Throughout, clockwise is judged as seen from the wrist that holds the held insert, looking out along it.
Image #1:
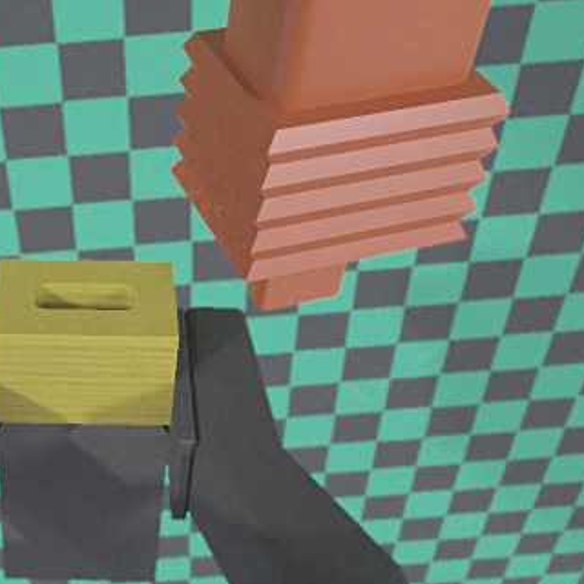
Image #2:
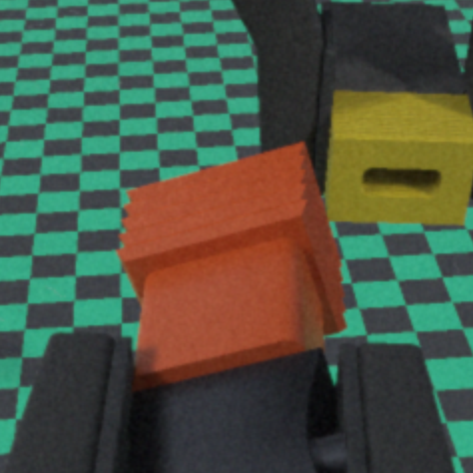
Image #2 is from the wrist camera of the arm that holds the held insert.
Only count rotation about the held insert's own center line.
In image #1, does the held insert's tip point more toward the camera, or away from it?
Away
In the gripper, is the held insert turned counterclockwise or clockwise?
Counterclockwise
